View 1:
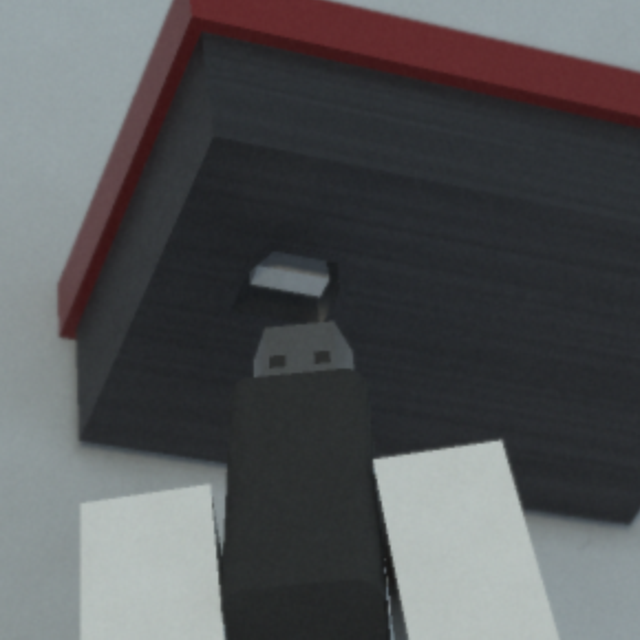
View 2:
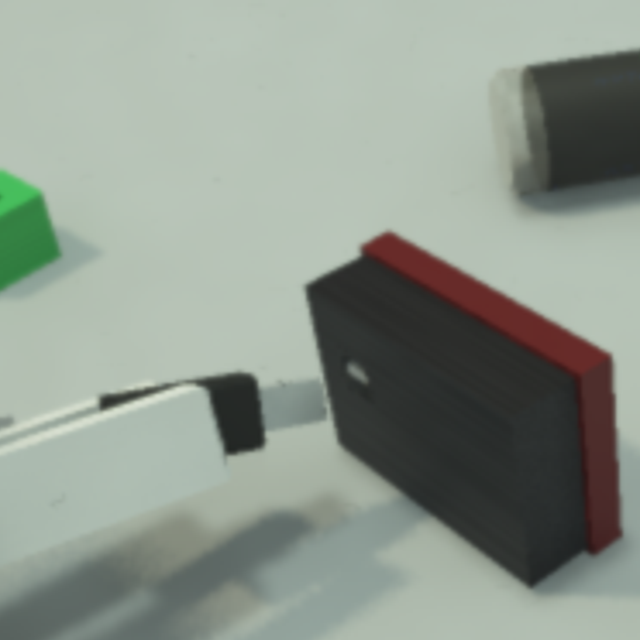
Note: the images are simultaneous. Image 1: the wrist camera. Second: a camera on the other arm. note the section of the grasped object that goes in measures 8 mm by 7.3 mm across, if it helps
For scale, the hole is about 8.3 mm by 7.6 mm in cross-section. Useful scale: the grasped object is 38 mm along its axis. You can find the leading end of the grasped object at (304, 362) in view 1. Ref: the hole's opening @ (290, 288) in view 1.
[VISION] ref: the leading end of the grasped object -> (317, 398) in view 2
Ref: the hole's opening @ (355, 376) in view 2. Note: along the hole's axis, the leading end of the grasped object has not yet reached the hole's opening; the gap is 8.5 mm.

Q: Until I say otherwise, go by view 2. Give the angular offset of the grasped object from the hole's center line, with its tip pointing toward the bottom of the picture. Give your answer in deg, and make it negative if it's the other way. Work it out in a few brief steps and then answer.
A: Tip at (317, 398)
10 mm back along its center line: (263, 407)
If it were straight, that would be at (270, 424)
The difference has a component of 18.2 px toward the top of the picture
At about 5.78 px/mm, that's 18.2 / 5.78 = 3.1 mm
Its tail end leans asin(3.1 / 10) = 18° that way, so its tip points toward the bottom of the picture
Answer: 18
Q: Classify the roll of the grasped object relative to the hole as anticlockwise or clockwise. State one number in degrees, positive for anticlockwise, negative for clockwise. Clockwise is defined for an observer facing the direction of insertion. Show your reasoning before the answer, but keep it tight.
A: Across its tip, its midline runs from (314, 377) to (319, 418)
Matched to the hole, that would run from (317, 380) to (316, 415)
So it's rolled about 26° anticlockwise
Answer: 26
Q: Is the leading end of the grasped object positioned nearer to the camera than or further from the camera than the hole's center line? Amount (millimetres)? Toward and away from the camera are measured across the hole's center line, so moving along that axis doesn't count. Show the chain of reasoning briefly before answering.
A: View 2: tip at (317, 398), hole at (355, 376)
View 1: tip at (304, 362), hole at (290, 288)
Let g be the gap along the axis, d the offset away from view 2's camera, and s the offset downward in view 2
s ≈ 0.0 mm
In view 2 it looks 7.7 mm out along the axis: 0.92 g + 0.4 d = 7.7
In view 1 it looks 0.2 mm across the axis (right is positive): -0.97 d + 0.23 s = 0.2
Solving: g = 8.5 mm, d = -0.2 mm
Answer: 0.2 mm nearer
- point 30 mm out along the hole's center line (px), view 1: (336, 585)
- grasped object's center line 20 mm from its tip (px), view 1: (306, 506)
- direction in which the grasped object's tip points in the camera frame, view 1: [0.00, -0.35, 0.94]
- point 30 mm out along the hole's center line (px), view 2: (214, 456)
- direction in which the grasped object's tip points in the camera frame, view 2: [0.84, -0.17, 0.51]
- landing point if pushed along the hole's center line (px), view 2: (355, 376)
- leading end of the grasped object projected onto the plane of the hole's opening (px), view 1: (292, 287)
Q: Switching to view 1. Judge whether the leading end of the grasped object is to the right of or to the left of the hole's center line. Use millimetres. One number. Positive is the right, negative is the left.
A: 0.2
